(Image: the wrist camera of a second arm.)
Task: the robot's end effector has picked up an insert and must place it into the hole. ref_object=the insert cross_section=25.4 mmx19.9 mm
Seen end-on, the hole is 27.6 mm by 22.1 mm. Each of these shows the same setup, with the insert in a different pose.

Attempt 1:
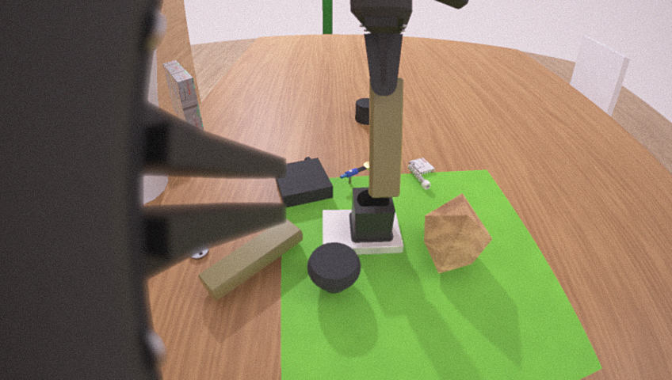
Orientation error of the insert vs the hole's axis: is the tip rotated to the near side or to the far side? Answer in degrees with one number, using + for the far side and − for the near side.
-17
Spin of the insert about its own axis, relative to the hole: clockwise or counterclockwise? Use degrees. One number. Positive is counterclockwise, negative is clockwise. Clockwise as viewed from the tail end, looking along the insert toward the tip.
0

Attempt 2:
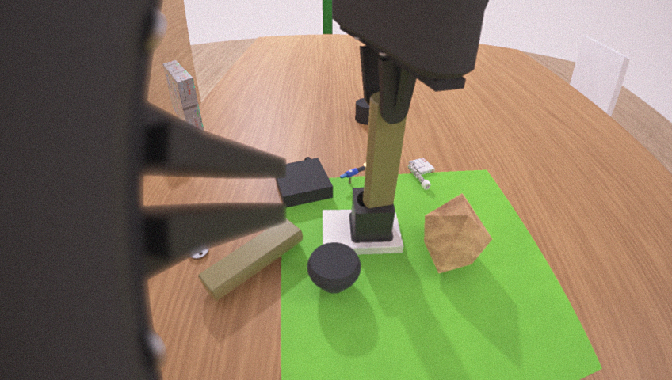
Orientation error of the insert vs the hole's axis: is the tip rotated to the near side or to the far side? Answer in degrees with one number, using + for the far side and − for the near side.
+3
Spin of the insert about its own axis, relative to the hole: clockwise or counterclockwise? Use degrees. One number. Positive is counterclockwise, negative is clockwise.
+11

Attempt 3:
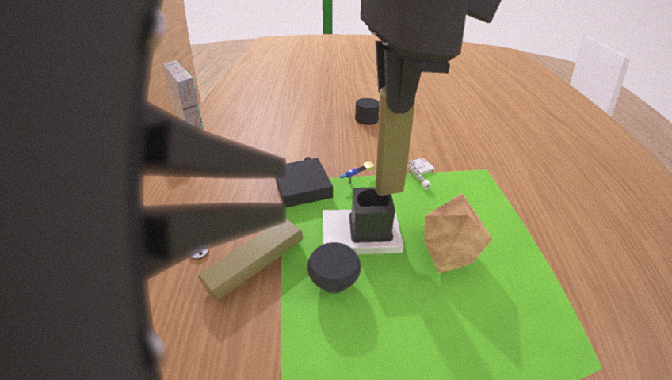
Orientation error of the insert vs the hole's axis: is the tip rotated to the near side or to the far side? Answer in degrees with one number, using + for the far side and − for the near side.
+4
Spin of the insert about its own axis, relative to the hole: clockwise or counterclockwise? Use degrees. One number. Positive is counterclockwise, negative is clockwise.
+8
